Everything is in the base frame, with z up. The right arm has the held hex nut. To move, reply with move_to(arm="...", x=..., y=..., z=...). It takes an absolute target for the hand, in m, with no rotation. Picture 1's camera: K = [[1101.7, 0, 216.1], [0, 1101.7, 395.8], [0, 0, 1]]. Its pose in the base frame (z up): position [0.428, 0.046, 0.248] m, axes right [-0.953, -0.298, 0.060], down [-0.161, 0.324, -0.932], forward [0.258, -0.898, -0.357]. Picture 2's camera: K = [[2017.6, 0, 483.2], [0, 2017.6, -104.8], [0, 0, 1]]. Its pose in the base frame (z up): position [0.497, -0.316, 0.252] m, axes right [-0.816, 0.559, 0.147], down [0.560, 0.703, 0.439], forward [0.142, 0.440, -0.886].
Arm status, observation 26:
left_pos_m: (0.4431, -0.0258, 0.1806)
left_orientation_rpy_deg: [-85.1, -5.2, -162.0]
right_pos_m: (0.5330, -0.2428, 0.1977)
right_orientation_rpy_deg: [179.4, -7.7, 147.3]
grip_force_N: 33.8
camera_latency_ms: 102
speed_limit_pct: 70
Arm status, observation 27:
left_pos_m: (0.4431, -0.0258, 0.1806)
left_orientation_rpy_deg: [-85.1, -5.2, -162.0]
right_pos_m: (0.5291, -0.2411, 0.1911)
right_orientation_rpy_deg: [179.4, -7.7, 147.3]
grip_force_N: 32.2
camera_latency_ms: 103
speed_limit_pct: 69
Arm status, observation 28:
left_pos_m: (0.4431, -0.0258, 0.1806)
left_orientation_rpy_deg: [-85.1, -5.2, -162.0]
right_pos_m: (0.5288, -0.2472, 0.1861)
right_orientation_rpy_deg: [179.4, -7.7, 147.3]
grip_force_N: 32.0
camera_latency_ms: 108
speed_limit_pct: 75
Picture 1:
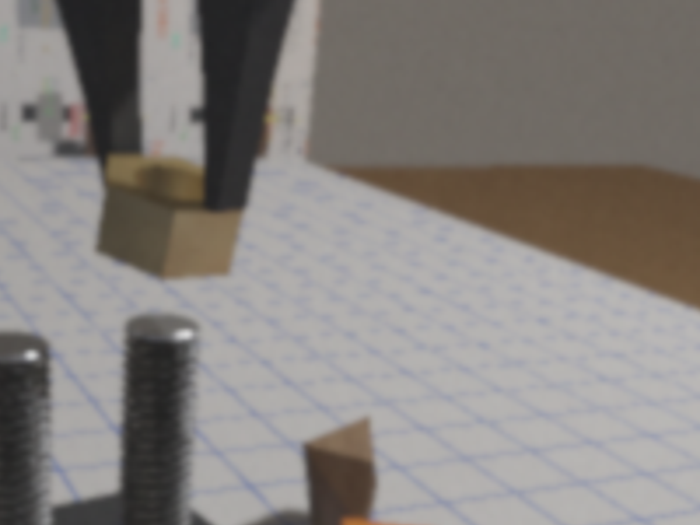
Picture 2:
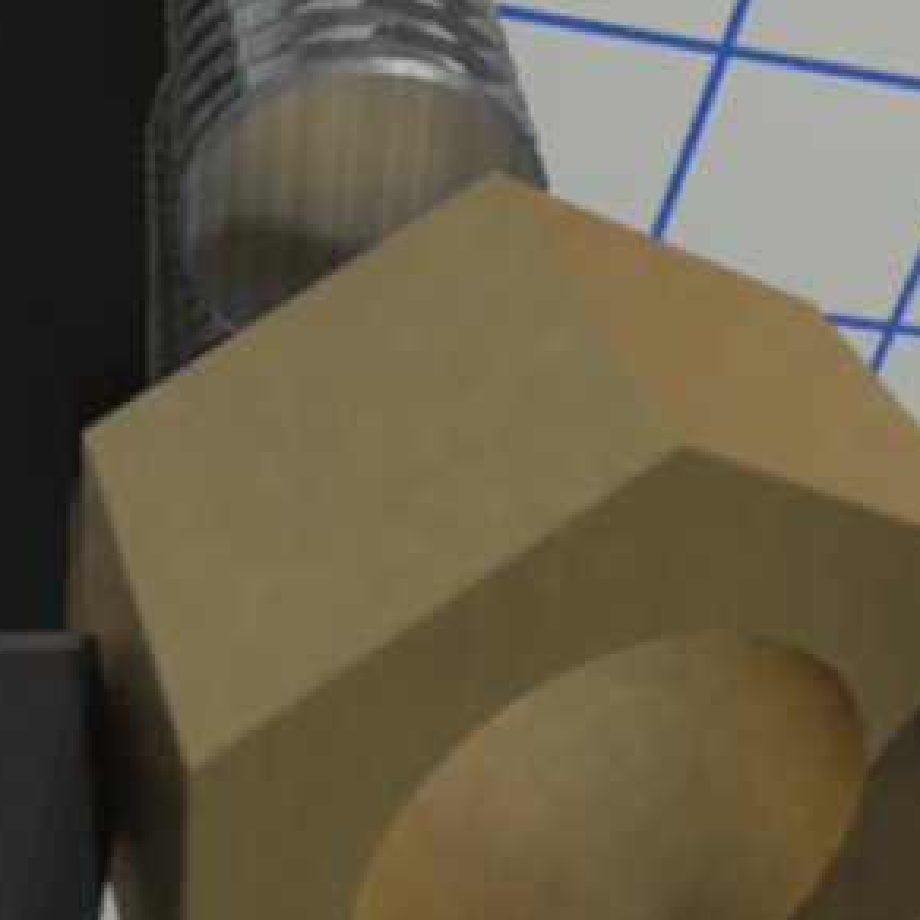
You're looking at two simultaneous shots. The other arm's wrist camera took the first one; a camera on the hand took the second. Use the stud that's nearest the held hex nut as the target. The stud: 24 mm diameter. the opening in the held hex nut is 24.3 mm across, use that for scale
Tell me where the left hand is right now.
(0.4431, -0.0258, 0.1806)
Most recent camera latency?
108 ms
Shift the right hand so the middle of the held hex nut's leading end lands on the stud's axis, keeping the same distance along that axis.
move_to(arm="right", x=0.5291, y=-0.2509, z=0.1861)
